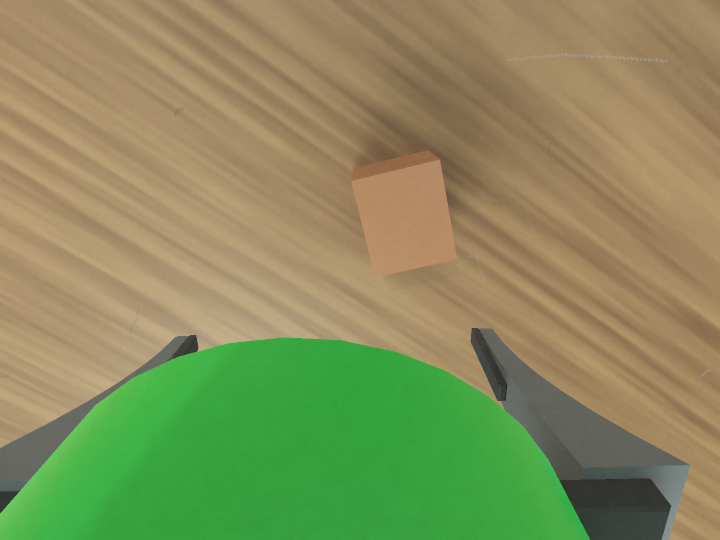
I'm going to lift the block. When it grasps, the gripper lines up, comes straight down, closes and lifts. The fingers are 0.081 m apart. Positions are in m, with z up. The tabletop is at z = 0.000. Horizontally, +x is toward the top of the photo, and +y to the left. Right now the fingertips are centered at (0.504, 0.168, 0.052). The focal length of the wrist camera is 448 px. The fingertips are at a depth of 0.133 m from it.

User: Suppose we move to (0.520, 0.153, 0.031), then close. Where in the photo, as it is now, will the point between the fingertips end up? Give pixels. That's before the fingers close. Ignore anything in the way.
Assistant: (379, 262)

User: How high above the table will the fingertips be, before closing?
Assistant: 0.031 m

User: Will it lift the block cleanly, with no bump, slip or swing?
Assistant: No

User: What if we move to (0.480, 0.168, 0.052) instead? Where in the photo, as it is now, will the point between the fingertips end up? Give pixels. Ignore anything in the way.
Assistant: (335, 404)

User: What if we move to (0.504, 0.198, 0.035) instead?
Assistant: (246, 312)
